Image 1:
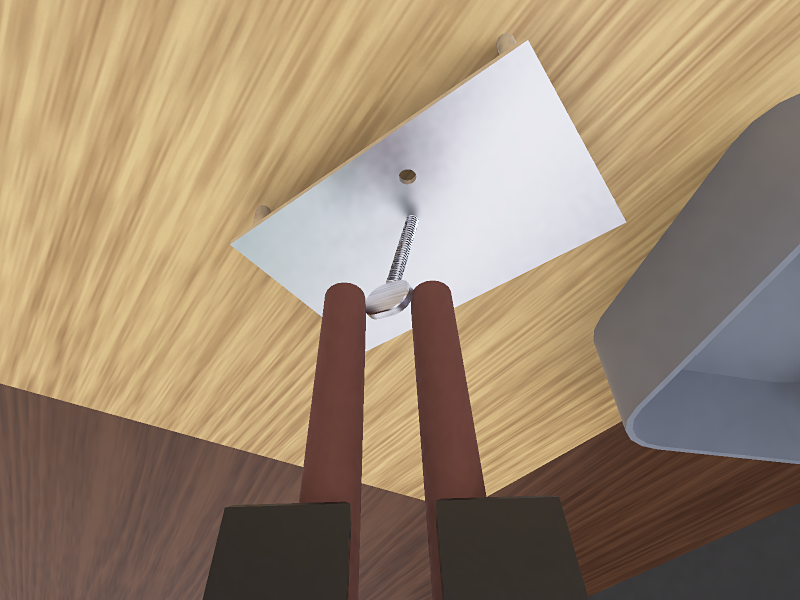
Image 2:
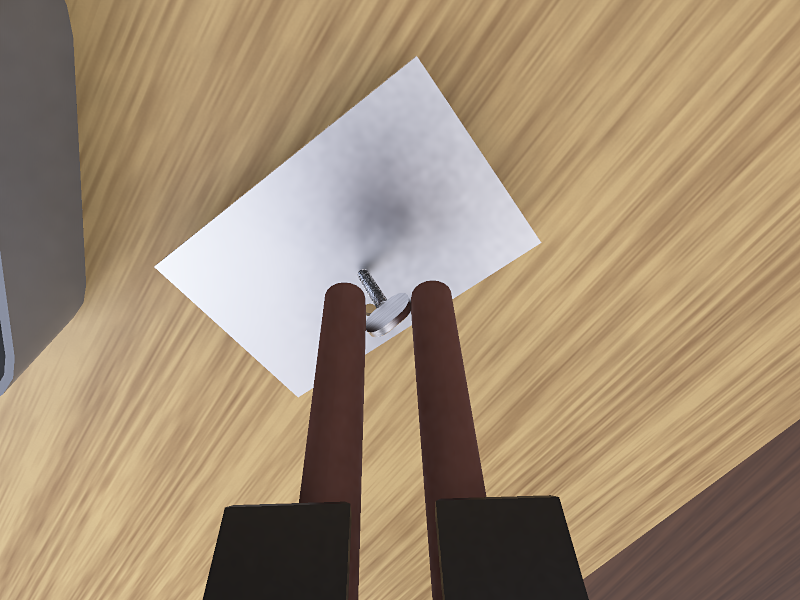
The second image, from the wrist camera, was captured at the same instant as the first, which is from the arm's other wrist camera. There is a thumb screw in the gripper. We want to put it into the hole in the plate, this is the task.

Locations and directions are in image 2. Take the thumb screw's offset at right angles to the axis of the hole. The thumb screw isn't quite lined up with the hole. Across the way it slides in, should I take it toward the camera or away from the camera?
away
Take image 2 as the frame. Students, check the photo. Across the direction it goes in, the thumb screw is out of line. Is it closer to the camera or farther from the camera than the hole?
Closer
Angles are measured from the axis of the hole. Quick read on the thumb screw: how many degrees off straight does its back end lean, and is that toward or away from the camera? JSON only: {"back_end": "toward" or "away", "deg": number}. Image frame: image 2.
{"back_end": "toward", "deg": 7}
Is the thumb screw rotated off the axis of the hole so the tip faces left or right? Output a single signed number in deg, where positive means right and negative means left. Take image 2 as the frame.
-14
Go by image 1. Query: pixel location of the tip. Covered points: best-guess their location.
[412, 219]
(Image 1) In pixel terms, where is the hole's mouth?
[407, 176]
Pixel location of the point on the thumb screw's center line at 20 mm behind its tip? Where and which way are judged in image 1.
[397, 267]
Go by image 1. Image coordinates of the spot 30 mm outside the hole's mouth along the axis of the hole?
[412, 245]
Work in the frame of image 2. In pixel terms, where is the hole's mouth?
[370, 310]
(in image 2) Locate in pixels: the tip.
[363, 274]
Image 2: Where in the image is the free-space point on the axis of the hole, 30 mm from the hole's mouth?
[368, 363]
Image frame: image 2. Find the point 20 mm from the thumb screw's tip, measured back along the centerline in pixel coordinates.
[378, 298]
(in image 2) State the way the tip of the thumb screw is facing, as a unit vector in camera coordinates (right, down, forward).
[-0.28, -0.40, 0.87]
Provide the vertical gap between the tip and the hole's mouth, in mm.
1
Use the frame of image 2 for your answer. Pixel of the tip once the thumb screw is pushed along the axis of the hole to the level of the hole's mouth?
[363, 272]
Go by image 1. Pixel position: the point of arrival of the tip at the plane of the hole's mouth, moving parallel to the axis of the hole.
[412, 217]
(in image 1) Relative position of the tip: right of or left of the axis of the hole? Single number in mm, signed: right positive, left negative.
1
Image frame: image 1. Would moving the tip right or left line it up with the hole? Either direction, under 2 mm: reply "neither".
neither
